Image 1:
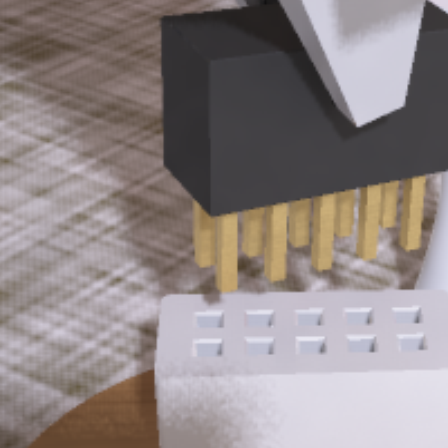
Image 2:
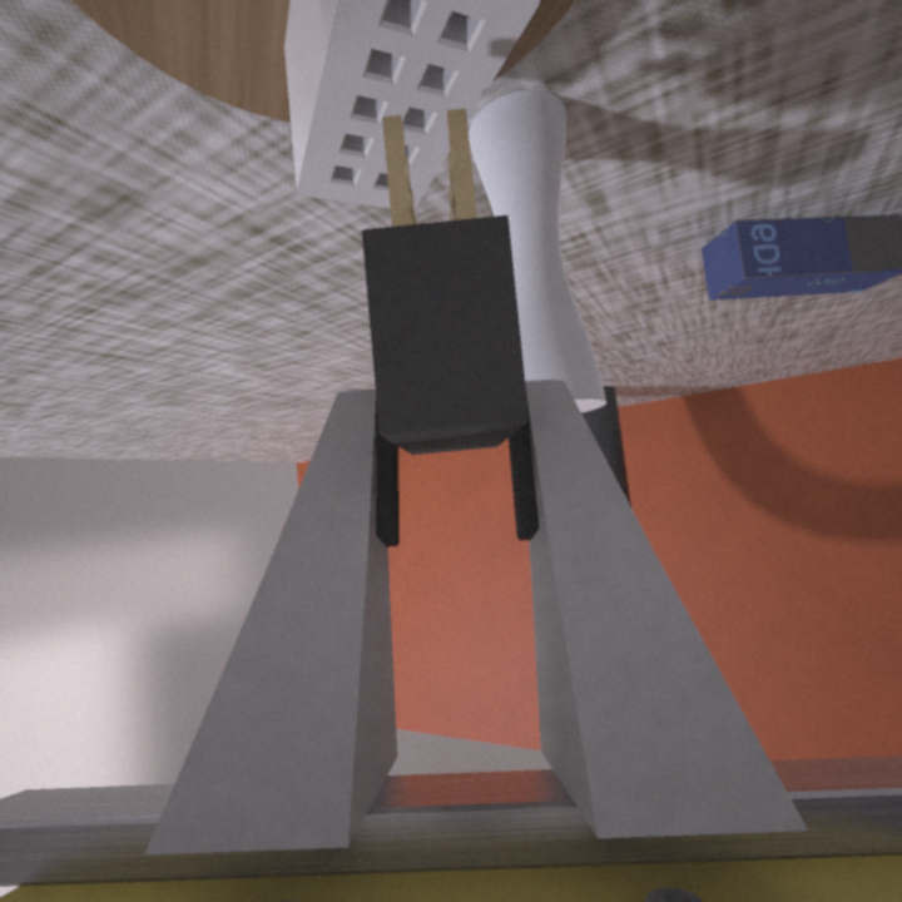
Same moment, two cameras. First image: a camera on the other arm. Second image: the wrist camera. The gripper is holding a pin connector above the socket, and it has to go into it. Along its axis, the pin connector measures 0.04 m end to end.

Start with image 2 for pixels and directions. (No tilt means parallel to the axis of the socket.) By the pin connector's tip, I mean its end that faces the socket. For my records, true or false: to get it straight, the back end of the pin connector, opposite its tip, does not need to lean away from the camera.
True
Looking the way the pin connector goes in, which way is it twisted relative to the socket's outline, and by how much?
Counterclockwise, 25°
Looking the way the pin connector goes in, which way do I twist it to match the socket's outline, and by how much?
Clockwise, 25°
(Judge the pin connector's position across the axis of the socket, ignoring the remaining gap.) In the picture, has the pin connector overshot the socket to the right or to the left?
It has overshot to the right.
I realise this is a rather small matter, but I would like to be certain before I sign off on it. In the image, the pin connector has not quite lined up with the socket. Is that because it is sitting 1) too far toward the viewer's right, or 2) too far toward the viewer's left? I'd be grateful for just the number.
1
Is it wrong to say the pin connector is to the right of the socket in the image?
No
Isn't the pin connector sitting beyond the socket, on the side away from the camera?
Yes
